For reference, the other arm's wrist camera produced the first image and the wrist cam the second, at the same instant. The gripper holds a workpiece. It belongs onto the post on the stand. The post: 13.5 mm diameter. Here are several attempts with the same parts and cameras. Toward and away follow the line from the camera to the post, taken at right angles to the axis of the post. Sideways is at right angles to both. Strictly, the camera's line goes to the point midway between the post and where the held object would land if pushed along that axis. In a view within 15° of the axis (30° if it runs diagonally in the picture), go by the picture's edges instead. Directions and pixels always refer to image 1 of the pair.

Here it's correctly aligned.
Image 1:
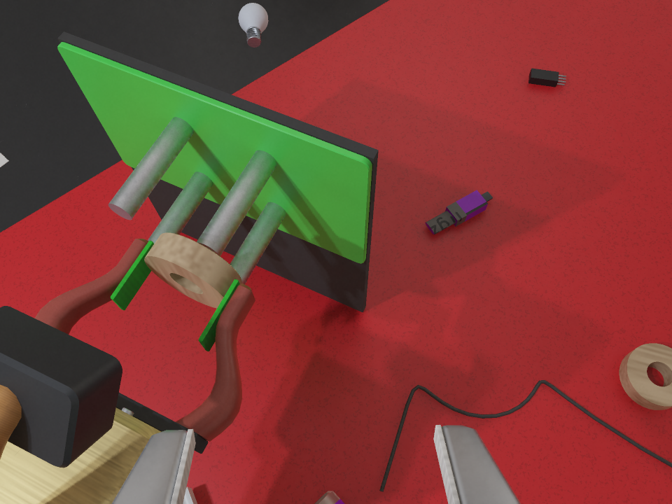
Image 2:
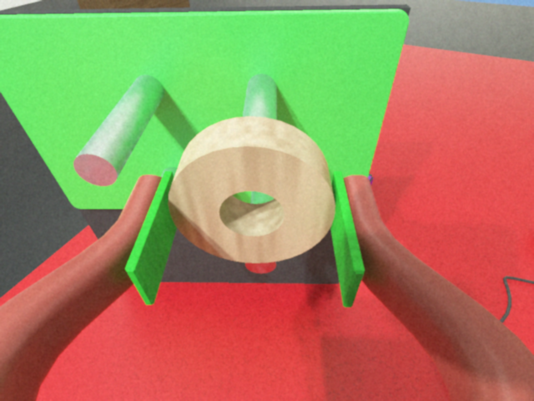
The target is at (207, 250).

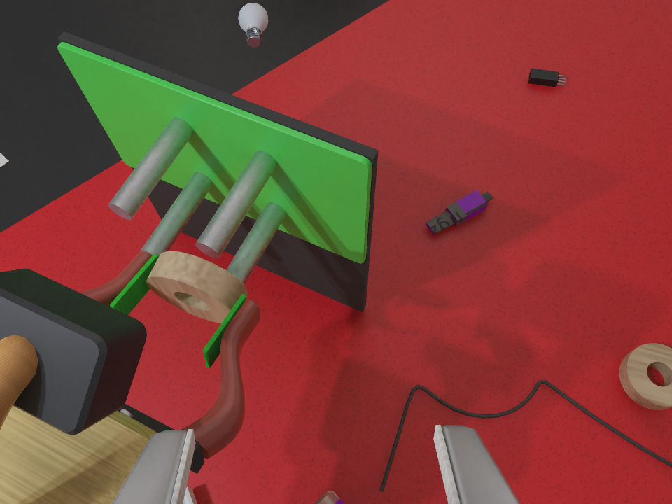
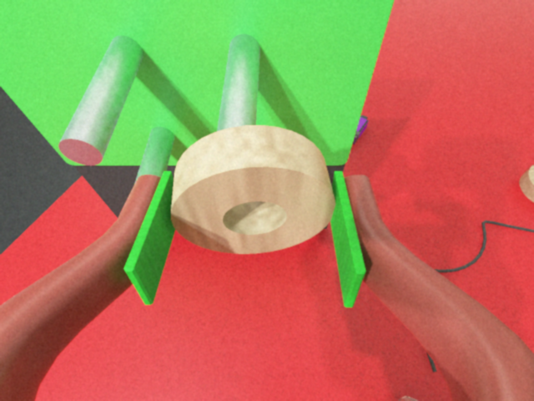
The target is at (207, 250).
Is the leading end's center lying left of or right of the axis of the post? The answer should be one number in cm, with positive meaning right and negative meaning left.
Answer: +0.53
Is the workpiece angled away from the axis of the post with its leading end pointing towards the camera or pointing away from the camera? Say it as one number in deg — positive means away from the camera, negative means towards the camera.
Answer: +3
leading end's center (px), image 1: (204, 276)
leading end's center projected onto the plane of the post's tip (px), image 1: (218, 254)
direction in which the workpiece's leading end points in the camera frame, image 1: [0.33, -0.85, 0.42]
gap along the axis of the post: 1.30 cm

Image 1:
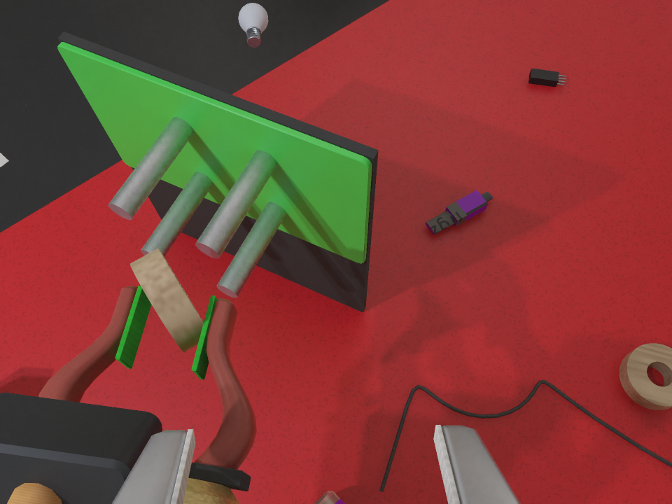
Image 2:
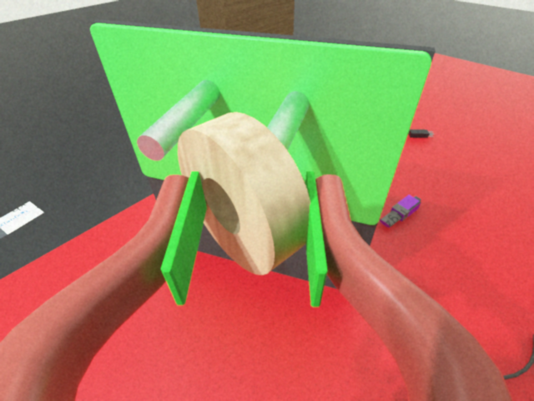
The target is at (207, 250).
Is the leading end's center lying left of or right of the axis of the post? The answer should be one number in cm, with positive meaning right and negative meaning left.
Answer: +0.17
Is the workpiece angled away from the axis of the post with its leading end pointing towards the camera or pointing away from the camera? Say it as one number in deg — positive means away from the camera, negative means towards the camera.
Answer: -13
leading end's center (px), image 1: (185, 292)
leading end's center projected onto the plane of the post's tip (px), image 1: (217, 242)
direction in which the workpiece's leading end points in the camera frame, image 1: [0.83, -0.50, 0.23]
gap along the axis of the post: 2.77 cm

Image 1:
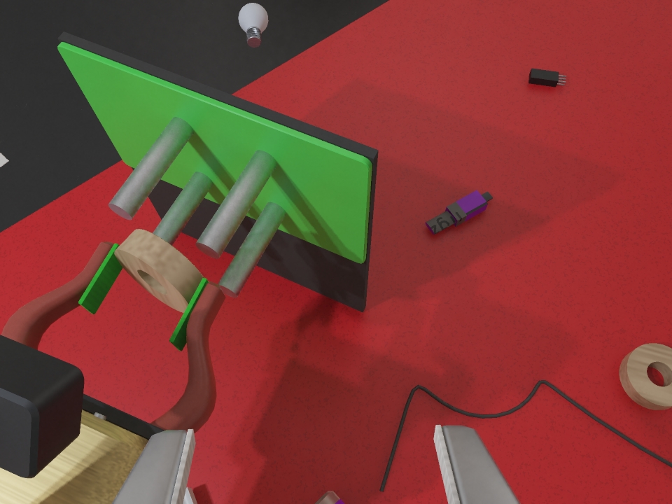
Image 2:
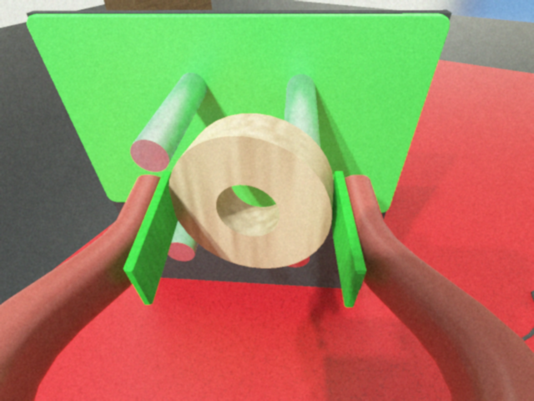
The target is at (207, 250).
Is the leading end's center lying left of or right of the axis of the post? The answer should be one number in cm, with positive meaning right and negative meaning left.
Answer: -1.18
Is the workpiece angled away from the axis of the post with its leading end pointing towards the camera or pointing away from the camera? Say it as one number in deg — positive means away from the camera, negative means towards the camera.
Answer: +1
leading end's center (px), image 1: (171, 261)
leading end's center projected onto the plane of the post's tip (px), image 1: (185, 240)
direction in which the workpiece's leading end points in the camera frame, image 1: [0.54, -0.73, 0.42]
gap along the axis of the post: 1.27 cm

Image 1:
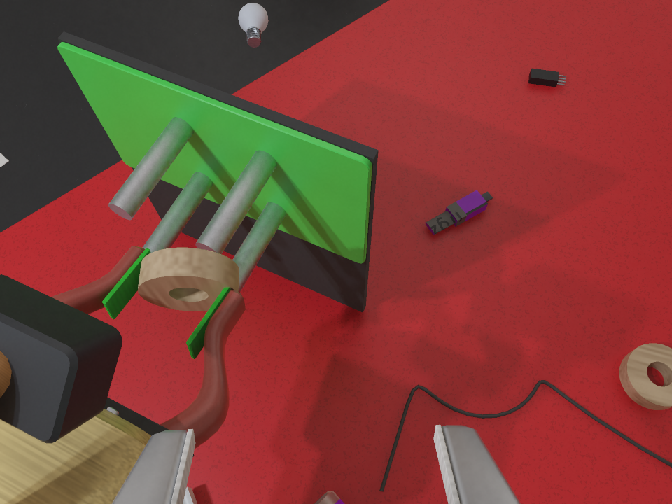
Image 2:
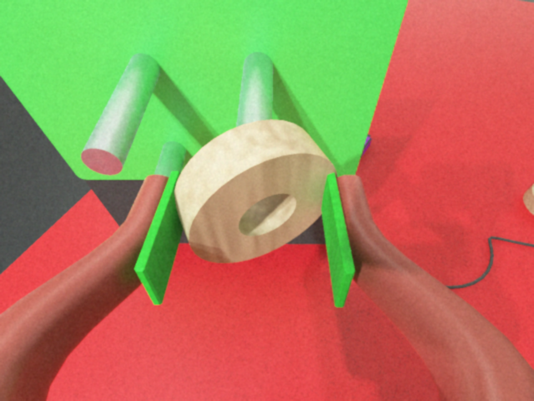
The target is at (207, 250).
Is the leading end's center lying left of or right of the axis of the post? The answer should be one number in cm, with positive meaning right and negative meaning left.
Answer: -0.21
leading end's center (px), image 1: (191, 268)
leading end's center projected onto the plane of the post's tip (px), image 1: (205, 246)
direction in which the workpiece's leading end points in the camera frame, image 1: [-0.02, -0.91, 0.42]
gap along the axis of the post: 1.29 cm

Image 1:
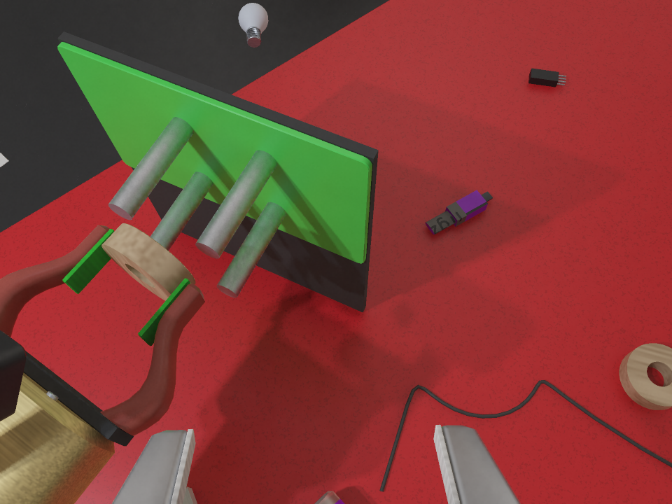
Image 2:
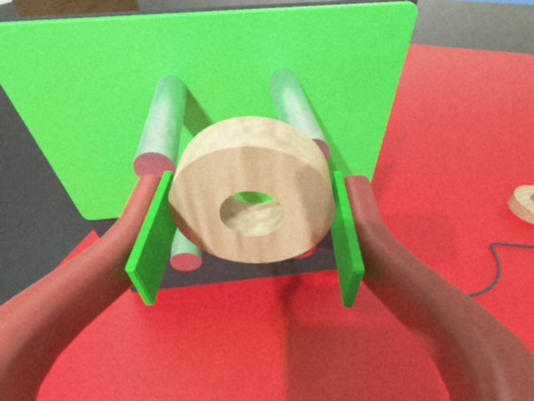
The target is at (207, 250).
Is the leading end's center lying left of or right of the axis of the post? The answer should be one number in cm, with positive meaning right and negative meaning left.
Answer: -1.85
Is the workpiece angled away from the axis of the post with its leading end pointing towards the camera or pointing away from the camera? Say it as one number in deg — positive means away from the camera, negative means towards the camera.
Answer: -4
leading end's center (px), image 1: (158, 254)
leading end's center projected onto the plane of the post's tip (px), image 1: (172, 234)
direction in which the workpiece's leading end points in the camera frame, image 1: [0.56, -0.75, 0.35]
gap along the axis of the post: 1.22 cm
